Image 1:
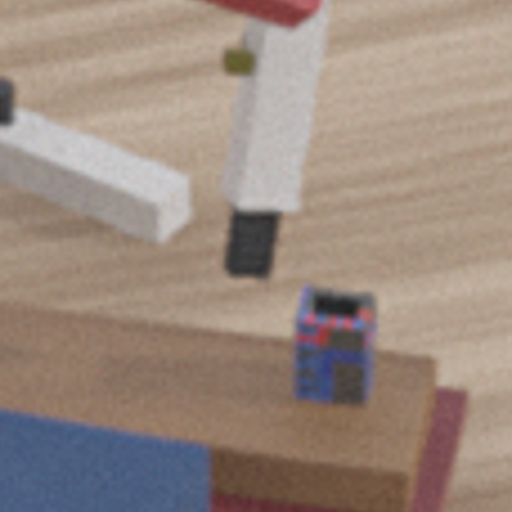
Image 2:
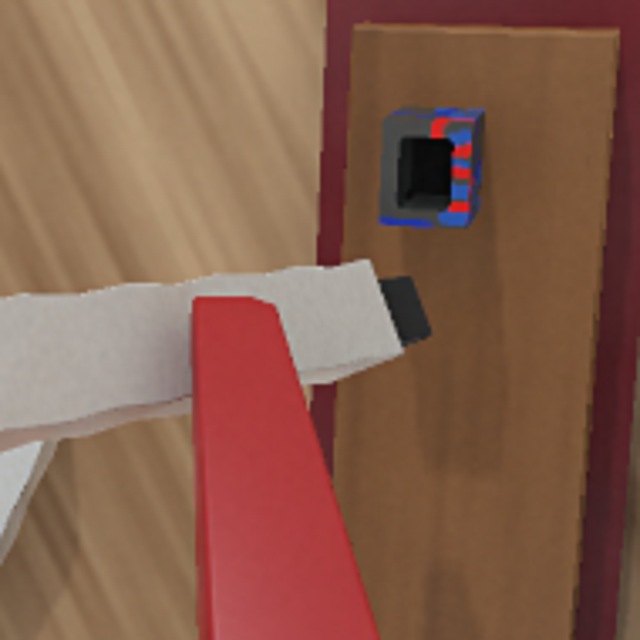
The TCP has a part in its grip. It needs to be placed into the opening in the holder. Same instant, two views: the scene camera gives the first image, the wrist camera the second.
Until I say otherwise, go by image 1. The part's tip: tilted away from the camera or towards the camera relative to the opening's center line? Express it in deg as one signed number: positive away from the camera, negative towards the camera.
-18

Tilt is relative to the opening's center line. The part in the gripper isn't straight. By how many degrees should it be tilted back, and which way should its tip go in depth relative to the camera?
18°, tip away from the camera

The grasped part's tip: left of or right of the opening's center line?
left

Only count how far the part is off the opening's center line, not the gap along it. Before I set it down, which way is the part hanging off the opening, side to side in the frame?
Left

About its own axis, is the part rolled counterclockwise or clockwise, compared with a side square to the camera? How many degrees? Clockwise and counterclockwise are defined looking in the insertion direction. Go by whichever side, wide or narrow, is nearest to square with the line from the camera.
Can't tell exactly from this view: somewhere between 13 deg clockwise and 27 deg counterclockwise. I'd look again from closer, or from another side.

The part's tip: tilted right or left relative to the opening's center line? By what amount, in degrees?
left, 9 deg

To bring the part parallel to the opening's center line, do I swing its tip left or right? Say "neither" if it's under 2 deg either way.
right

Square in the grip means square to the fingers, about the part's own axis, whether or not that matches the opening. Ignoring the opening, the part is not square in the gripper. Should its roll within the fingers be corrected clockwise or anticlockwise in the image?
Clockwise

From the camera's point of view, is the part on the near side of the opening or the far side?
The far side.

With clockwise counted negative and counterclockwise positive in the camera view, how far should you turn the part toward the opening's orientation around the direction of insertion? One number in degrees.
-27°

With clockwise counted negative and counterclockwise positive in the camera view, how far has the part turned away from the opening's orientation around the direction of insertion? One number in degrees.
+27°
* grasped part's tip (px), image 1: [246, 274]
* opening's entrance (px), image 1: [335, 307]
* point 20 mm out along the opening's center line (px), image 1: [337, 184]
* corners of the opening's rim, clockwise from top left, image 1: [314, 293], [363, 299], [357, 321], [307, 314]
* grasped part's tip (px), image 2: [404, 312]
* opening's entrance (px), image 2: [424, 173]
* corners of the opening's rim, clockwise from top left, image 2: [399, 135], [454, 138], [450, 212], [395, 208]
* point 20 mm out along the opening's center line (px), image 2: [394, 204]
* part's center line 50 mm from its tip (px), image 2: [60, 368]
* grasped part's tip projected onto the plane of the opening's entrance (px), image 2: [408, 306]
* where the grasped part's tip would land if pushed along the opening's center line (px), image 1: [246, 291]

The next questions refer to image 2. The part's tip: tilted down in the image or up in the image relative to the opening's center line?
down

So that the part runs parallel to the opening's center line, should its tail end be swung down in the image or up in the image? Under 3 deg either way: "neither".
down
